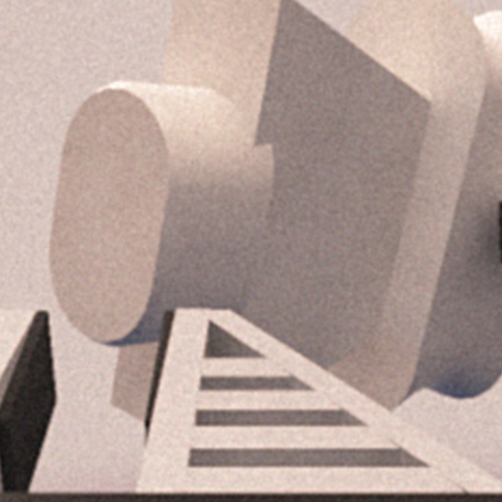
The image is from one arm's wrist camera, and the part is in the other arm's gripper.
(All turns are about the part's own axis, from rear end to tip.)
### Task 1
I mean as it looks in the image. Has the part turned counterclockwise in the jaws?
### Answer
No

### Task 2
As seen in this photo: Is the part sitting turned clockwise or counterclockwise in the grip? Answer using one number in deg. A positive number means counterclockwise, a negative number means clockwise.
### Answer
-14

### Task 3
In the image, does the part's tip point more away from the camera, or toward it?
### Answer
Toward
